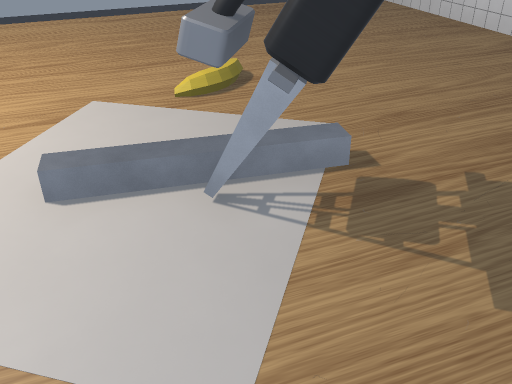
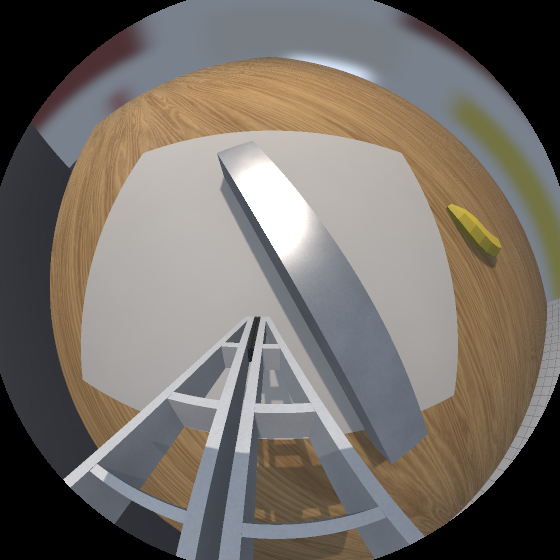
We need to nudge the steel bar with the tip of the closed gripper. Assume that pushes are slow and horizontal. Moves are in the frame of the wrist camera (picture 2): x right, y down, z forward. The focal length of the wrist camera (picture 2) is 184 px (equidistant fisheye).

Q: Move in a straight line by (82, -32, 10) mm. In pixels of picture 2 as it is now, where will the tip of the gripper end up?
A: (387, 266)

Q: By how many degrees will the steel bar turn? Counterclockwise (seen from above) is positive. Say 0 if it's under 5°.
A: 27
